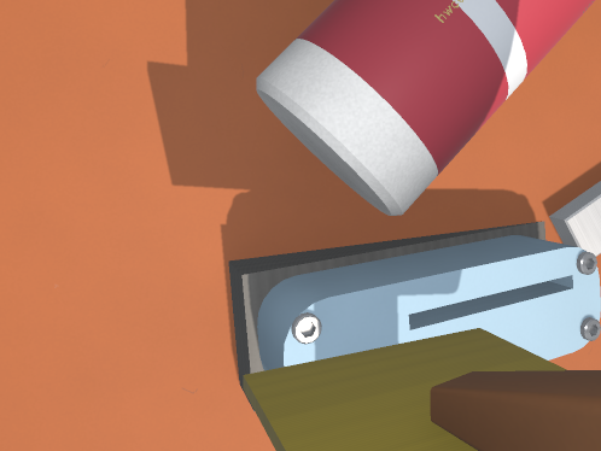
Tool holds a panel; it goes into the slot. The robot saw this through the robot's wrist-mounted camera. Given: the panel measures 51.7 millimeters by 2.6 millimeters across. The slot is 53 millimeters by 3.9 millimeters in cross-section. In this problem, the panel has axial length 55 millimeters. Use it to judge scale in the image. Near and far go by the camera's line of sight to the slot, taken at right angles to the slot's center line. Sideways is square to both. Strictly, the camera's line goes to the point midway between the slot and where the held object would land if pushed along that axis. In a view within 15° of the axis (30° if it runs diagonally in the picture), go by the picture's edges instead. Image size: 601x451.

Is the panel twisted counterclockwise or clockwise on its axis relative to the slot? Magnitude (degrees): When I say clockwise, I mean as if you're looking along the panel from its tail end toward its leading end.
clockwise, 3 deg
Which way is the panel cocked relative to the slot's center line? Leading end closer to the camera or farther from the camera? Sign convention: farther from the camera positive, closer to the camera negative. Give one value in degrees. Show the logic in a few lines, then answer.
If it were straight, the panel would be seen about 32° from end-on
It's seen about 32° from end-on
Its tail end leans 32 - 32 = 0°
Answer: 0
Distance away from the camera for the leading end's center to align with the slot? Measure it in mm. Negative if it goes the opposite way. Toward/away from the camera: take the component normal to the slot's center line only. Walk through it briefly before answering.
Leading end at [373, 355], slot at [497, 300]
Gap along the axis ≈ 16.0 mm
Pushed straight in, it lands at [343, 331]
Its miss has a component of 125.2 px closer to the camera
Scale that way ≈ 3.44 px/mm
Offset = 125.2 / 3.44 = 36.4 mm
Answer: 36.4
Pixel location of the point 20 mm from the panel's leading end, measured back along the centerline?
[423, 394]
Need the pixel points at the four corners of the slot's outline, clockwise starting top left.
[408, 314], [572, 274], [573, 288], [409, 330]
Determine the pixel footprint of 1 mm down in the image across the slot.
3.8
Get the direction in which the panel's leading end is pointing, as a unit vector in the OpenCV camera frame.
[-0.44, -0.01, 0.90]
